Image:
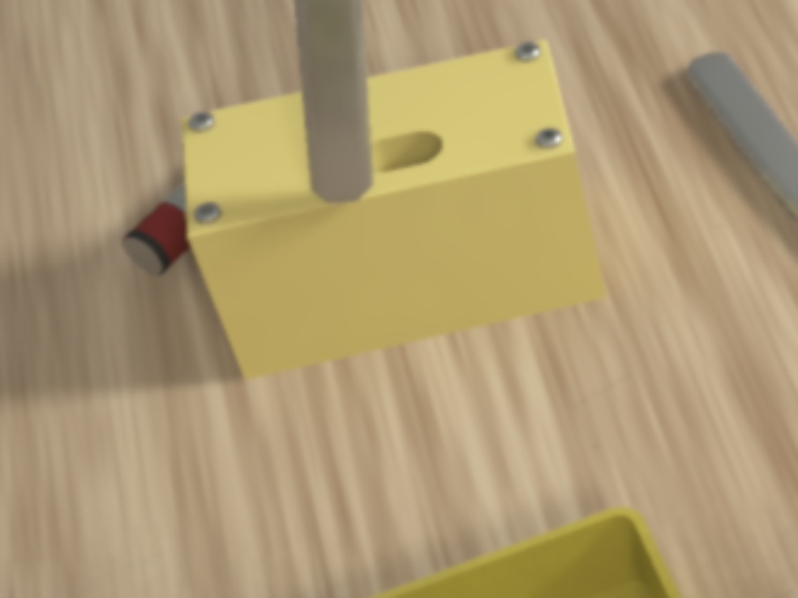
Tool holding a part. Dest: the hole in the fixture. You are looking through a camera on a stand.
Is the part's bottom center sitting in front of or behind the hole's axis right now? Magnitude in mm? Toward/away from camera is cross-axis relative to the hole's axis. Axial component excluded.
in front, 13.0 mm
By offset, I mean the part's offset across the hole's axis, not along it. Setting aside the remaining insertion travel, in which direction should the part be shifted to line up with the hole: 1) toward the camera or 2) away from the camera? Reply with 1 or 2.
2
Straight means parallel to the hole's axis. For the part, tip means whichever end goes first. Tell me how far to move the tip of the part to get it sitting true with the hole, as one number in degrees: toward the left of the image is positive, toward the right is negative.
-10°
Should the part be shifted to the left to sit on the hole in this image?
No
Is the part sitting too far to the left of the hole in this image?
Yes
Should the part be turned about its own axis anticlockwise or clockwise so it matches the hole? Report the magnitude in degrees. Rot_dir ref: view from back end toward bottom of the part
clockwise, 3 deg
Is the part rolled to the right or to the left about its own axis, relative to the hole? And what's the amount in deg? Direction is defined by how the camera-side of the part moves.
right, 3 deg
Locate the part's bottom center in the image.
[342, 196]
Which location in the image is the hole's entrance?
[401, 151]
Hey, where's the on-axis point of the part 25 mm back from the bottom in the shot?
[336, 115]
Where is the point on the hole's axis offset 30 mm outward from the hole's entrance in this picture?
[373, 57]
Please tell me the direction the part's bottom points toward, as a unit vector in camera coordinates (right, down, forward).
[-0.10, 0.72, 0.69]
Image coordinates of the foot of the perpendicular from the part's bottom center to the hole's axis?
[399, 146]
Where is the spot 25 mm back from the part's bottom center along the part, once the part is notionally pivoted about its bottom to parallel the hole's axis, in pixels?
[317, 118]
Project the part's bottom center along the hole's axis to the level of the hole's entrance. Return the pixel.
[344, 202]
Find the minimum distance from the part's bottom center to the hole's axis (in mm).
21.2 mm
